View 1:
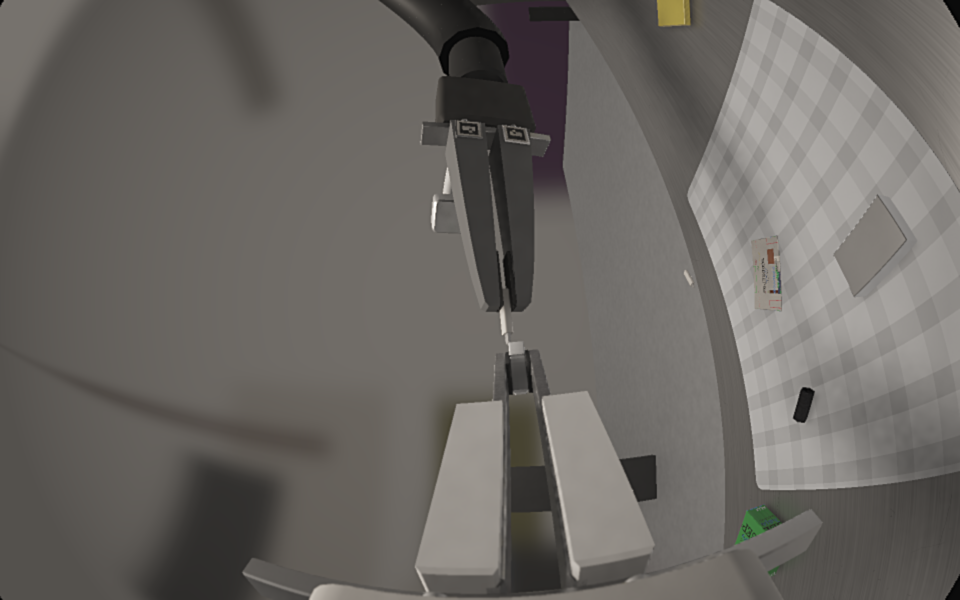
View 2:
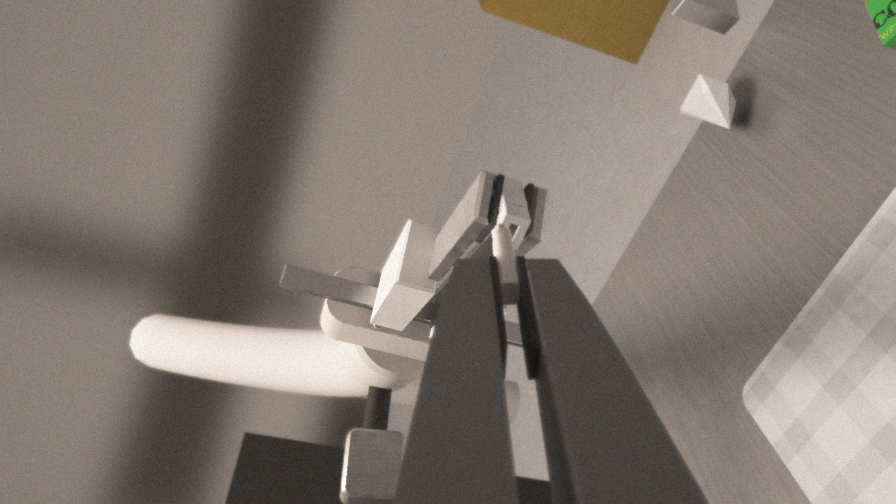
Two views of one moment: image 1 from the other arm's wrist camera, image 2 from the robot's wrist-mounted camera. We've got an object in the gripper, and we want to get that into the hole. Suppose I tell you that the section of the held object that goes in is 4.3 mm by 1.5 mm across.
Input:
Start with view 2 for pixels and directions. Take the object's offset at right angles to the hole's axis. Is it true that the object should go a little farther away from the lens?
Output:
Yes
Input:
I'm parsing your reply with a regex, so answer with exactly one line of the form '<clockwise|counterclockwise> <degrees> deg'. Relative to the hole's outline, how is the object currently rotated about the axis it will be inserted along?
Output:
counterclockwise 18.2 deg
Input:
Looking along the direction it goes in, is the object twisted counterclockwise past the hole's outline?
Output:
Yes.
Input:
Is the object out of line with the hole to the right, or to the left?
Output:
left
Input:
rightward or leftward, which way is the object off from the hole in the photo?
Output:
leftward
